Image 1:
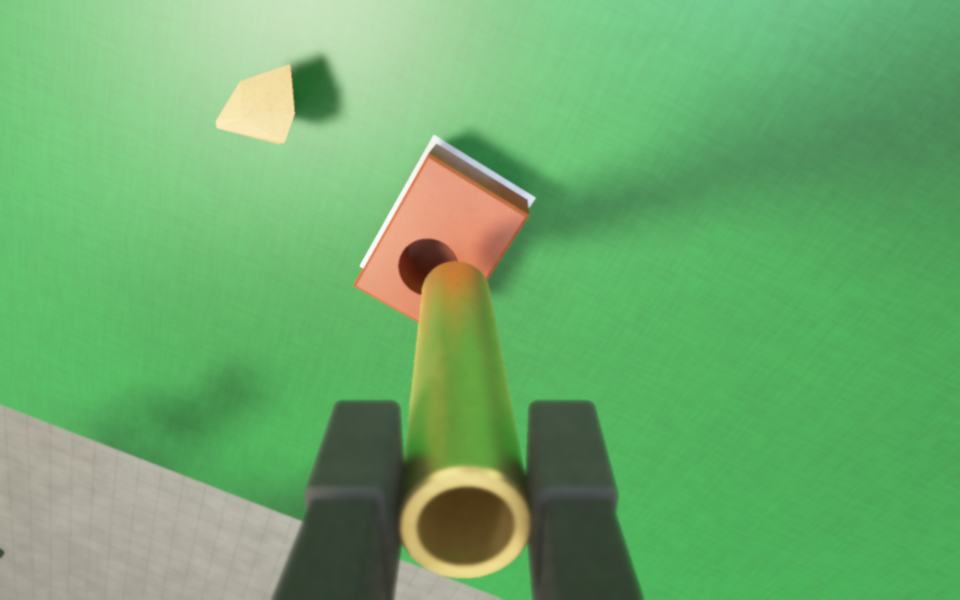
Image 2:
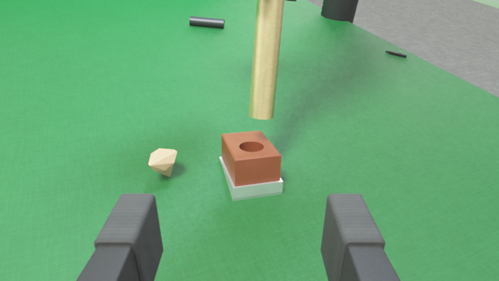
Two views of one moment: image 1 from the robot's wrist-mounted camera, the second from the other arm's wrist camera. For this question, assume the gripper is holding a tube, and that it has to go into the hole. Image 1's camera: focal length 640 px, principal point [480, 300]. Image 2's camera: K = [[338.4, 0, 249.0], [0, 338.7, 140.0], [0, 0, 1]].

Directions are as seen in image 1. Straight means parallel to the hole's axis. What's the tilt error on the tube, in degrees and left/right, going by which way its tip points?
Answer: 5° left

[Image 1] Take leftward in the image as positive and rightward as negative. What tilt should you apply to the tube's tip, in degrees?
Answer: -5°

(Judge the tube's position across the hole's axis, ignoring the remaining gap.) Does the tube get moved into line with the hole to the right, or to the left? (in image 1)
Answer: left

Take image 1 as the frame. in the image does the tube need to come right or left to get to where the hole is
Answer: left

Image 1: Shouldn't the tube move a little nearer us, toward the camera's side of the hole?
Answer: No

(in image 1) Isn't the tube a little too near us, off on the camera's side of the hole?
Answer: Yes

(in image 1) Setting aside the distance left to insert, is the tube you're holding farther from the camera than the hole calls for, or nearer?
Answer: Nearer

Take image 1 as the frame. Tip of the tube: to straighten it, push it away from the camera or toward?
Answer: Toward

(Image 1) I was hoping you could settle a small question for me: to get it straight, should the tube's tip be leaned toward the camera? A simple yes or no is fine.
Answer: Yes
